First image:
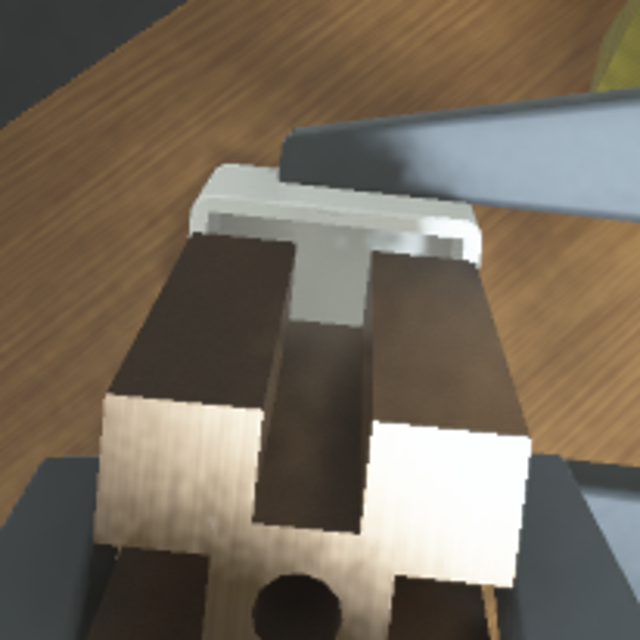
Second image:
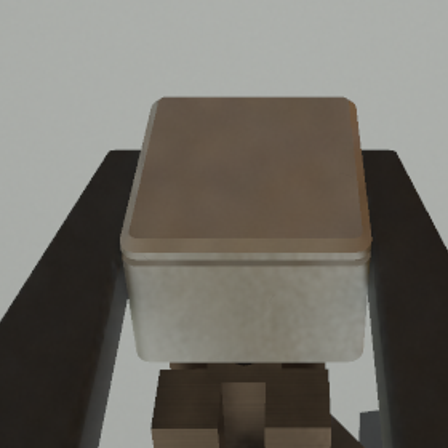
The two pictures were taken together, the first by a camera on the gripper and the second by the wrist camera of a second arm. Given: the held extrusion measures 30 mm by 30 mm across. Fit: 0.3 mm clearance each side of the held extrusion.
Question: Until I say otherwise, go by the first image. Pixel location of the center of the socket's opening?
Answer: (323, 348)
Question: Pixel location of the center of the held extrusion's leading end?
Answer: (319, 382)
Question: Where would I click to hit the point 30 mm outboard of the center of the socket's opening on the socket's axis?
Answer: (314, 429)
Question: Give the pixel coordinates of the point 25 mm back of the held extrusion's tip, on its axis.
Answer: (311, 463)
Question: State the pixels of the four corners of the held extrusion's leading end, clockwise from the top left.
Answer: (192, 231), (475, 261), (443, 528), (168, 499)
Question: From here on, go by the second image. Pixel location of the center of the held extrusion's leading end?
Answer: (245, 349)
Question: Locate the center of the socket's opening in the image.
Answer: (253, 272)
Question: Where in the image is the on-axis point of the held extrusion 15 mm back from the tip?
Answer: (247, 400)
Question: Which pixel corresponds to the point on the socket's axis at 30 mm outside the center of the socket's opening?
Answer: (257, 383)
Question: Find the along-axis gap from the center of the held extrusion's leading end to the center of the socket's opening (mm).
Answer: 20.2
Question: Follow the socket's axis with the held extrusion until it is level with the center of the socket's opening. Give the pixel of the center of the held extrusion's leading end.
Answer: (241, 272)
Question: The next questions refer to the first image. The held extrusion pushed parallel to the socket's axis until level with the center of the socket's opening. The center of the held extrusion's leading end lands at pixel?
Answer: (325, 333)
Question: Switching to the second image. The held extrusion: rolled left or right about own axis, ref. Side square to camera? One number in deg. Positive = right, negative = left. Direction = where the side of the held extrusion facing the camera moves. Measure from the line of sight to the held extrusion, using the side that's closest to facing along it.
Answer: -5
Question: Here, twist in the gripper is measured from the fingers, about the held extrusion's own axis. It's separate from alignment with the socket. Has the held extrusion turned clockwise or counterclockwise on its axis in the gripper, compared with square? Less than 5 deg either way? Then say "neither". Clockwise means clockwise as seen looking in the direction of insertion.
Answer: Clockwise
